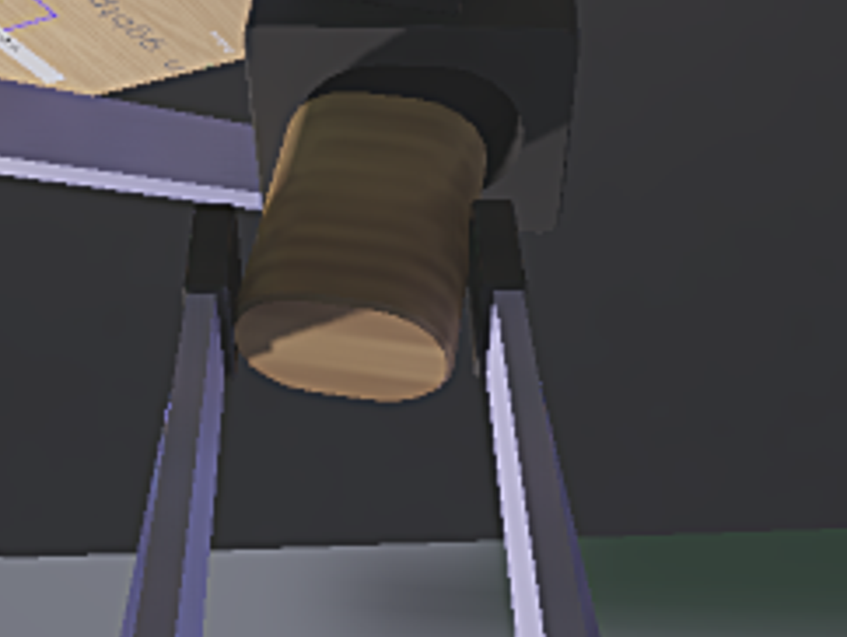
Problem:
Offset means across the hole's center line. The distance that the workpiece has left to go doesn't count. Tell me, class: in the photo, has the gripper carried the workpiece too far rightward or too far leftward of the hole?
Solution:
It has carried it too far leftward.

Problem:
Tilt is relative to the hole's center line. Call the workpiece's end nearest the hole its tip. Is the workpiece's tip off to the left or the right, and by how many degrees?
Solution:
The right, 6°

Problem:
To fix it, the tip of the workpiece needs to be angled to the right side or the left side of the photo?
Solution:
It needs to be angled to the left side.

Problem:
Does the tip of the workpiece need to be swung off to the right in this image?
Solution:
No.

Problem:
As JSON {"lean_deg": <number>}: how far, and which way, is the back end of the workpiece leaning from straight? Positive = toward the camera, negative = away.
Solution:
{"lean_deg": -5}

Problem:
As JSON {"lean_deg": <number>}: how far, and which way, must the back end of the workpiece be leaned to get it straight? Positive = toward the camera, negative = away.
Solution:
{"lean_deg": 5}

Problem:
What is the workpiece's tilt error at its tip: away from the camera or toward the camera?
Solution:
The tip is off by 5° toward the camera.
